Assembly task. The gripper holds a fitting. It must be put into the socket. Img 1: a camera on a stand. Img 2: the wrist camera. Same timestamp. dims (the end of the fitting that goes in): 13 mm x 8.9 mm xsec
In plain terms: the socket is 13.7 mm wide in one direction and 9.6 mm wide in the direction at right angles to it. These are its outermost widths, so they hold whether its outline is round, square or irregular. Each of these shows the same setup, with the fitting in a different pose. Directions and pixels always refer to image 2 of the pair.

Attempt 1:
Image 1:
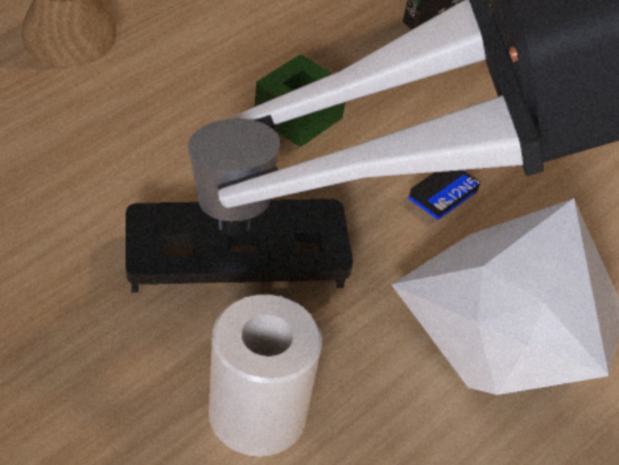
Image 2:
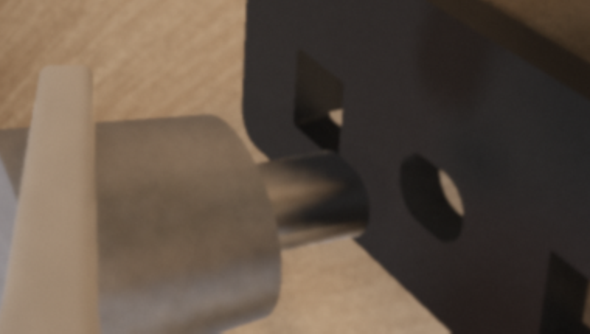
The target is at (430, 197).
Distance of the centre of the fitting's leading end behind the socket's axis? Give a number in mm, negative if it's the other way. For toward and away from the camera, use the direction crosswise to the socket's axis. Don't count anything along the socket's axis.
3
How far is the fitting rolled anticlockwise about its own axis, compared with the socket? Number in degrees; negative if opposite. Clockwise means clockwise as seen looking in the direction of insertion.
0.0
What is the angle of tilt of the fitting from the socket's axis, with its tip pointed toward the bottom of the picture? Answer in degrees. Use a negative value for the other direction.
1.8
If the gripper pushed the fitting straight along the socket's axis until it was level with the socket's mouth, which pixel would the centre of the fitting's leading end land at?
(411, 176)
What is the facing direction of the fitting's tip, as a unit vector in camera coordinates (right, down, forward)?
[0.94, -0.12, 0.31]
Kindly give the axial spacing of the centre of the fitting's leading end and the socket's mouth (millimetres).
10 mm

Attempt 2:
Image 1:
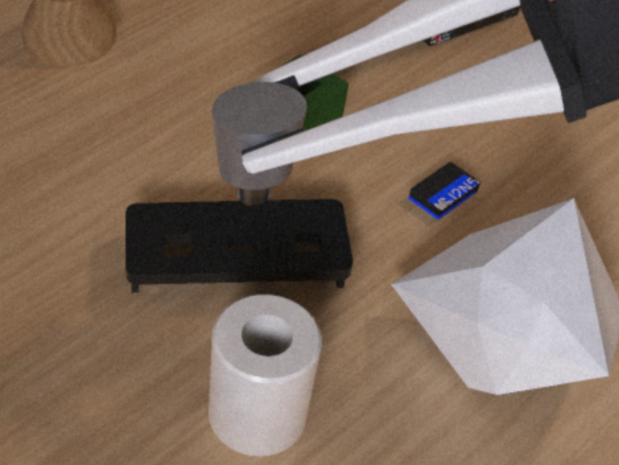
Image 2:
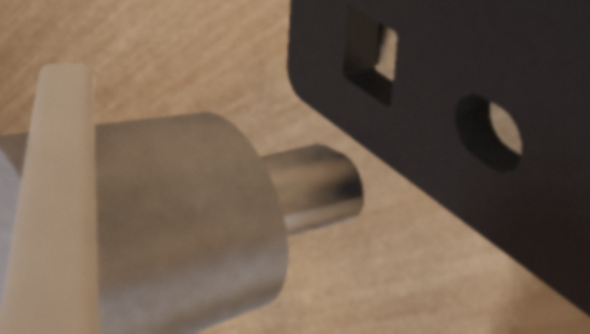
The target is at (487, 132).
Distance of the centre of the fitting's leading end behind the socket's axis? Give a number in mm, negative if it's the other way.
-3
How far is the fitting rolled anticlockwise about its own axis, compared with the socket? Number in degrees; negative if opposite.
11.1
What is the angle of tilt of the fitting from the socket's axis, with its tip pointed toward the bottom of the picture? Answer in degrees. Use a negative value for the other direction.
0.8
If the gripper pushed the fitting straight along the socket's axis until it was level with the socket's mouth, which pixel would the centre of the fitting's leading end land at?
(501, 137)
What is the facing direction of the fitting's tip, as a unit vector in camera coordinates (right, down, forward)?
[0.91, -0.15, 0.38]
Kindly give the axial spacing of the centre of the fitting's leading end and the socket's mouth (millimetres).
27 mm

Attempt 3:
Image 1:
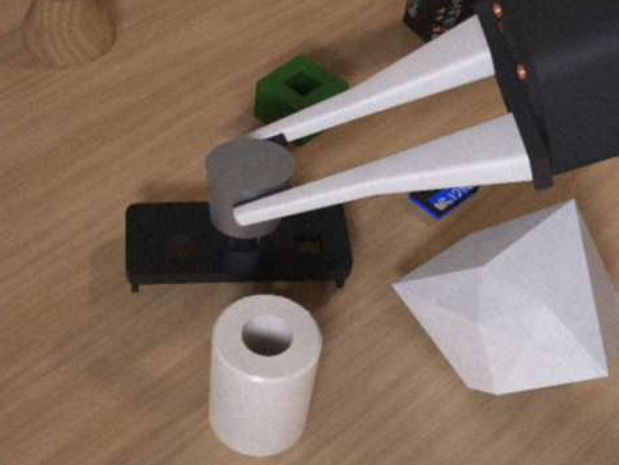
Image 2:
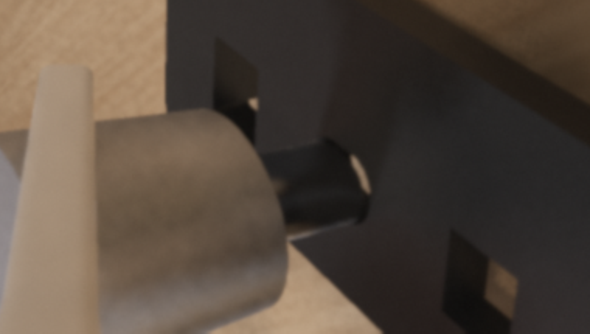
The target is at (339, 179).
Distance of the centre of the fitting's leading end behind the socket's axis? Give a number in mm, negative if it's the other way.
0
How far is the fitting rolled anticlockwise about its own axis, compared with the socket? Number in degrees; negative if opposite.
0.0
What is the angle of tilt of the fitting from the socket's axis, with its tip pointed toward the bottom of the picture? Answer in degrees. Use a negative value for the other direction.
0.0
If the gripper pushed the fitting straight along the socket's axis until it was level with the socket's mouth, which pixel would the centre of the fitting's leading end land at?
(339, 179)
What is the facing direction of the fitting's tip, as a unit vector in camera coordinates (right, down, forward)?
[0.91, -0.15, 0.38]
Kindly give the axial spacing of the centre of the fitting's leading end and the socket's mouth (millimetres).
0 mm

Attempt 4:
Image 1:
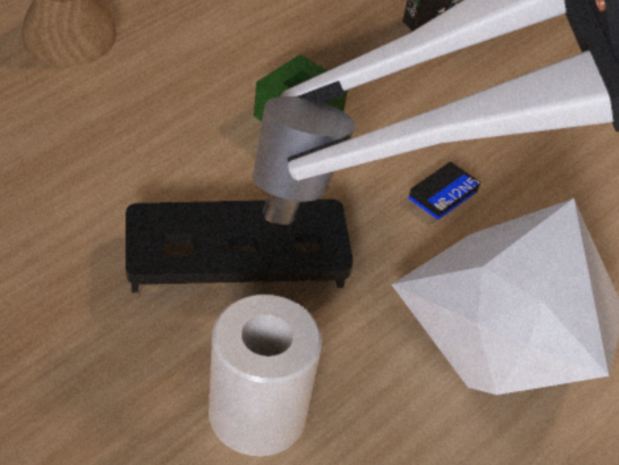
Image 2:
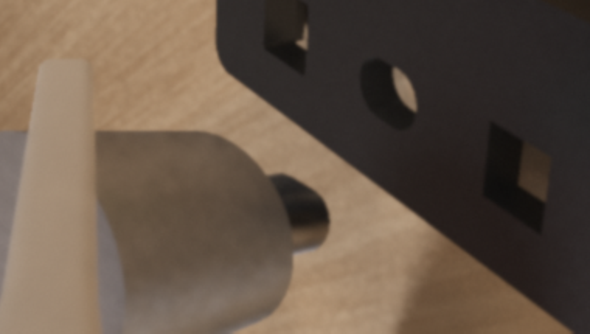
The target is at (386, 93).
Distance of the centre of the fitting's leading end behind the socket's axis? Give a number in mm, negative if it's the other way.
-6
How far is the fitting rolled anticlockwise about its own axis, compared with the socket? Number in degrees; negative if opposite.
-0.8
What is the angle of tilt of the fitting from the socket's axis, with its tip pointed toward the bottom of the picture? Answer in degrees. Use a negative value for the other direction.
4.0
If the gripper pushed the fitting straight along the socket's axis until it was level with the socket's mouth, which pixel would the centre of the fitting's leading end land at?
(433, 173)
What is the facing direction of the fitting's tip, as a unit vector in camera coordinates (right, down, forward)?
[0.77, -0.01, 0.64]
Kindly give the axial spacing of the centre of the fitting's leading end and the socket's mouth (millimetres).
23 mm

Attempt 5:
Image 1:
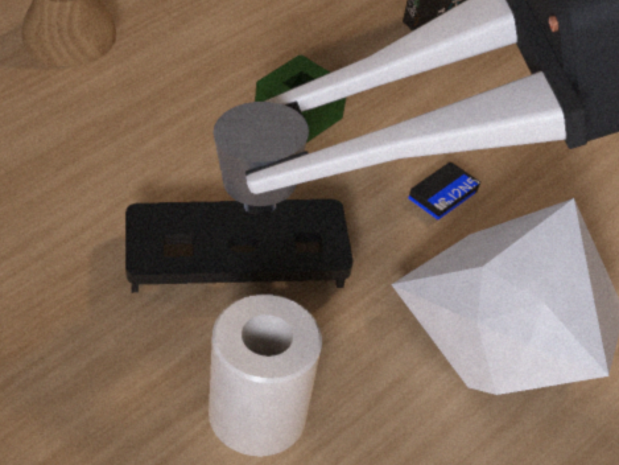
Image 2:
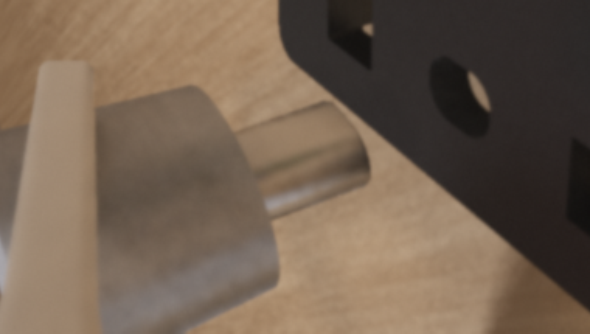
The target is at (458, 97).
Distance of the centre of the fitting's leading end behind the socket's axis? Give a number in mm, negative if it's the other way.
-6
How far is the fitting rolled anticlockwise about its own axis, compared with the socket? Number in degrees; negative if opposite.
-5.2
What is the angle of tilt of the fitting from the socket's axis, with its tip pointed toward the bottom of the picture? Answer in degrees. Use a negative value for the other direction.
-3.6
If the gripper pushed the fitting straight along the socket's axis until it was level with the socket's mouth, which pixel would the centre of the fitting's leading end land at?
(485, 102)
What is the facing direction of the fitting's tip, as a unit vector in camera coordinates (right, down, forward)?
[0.93, -0.30, 0.20]
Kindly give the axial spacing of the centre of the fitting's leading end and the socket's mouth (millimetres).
20 mm
